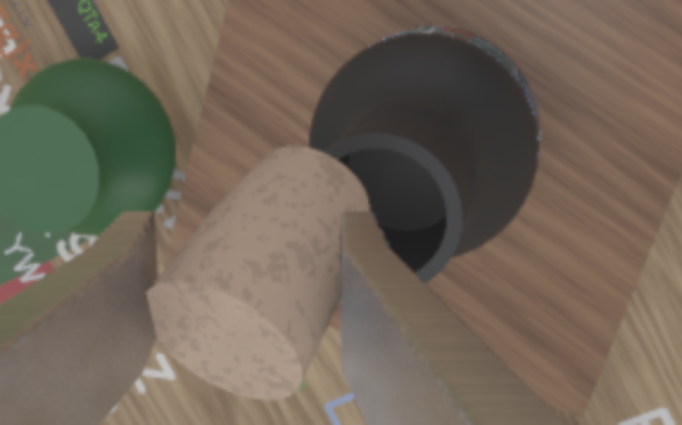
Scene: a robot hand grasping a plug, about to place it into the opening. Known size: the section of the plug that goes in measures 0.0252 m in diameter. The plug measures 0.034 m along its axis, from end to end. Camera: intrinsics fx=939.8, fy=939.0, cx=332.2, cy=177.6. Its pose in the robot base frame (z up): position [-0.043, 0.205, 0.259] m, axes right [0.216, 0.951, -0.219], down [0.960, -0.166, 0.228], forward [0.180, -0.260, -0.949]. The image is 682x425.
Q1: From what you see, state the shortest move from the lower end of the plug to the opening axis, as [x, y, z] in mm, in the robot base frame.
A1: [9.4, 6.8, 0.0]

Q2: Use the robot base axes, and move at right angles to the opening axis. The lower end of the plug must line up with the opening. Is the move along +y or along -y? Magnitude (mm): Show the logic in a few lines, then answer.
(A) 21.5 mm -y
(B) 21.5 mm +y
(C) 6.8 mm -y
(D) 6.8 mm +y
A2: Move right ≈ 8.7 mm, along [0.22, 0.98, 0.00]
Move down in the image ≈ 7.7 mm, along [0.98, -0.22, 0.00]
y: 8.7 × 0.98 + 7.7 × -0.22 = 6.8 mm
Answer: D

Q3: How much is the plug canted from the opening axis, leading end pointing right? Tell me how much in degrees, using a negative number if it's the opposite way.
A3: +13

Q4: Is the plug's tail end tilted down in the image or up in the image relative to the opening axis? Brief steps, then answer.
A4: Leading end at [314, 191]
30 mm back along its center line: [232, 323]
If it were straight, that would be at [263, 242]
The difference has a component of 95.2 px down in the image
At about 6.46 px/mm, that's 95.2 / 6.46 = 14.7 mm
Its tail end leans asin(14.7 / 30) = 29° that way, so its leading end points up in the image
Answer: down

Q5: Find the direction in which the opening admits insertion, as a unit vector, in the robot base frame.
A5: [0.00, 0.00, -1.00]

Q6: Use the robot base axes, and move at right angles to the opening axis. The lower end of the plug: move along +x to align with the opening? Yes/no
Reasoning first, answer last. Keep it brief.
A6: Move right ≈ 8.7 mm, along [0.22, 0.98, 0.00]
Move down in the image ≈ 7.7 mm, along [0.98, -0.22, 0.00]
x: 8.7 × 0.22 + 7.7 × 0.98 = 9.5 mm
Answer: yes

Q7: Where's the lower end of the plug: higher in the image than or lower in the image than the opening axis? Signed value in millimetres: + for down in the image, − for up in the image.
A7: -7.7

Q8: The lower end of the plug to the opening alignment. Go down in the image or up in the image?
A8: down

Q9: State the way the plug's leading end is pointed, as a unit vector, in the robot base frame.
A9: [-0.43, 0.32, -0.84]

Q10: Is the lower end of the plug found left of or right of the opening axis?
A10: left

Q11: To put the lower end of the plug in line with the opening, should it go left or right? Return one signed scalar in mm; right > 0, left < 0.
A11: +8.7

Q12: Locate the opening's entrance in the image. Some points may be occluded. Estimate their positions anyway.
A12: [377, 215]

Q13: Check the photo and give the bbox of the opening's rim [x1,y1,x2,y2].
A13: [311, 148, 446, 281]

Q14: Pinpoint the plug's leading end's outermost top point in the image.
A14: [299, 146]

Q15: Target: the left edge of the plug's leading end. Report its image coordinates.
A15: [262, 179]

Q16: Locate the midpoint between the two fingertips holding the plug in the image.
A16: [249, 271]

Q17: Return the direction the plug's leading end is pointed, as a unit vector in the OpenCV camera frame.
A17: [0.40, -0.66, 0.64]

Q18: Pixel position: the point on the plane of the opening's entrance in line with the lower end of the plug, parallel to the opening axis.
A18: [332, 173]

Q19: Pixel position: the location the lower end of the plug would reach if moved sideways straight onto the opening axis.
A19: [363, 237]
